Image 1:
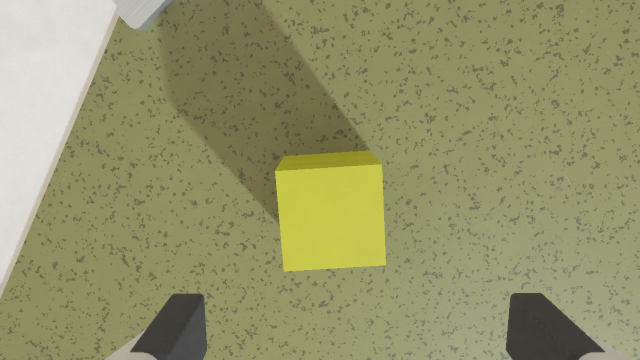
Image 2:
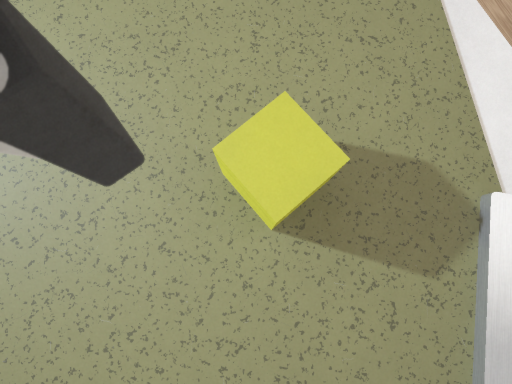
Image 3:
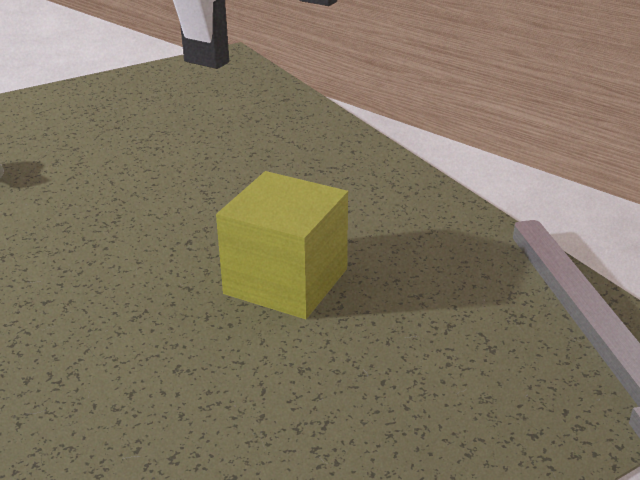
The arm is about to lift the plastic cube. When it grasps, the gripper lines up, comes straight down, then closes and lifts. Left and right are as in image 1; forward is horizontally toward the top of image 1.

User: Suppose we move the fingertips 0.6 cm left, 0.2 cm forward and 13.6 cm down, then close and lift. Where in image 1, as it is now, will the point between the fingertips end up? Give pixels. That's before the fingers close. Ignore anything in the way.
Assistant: (329, 202)

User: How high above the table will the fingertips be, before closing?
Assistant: 1.9 cm

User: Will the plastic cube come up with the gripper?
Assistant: Yes

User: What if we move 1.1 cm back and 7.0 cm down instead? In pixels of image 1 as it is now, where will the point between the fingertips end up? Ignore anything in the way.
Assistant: (343, 265)
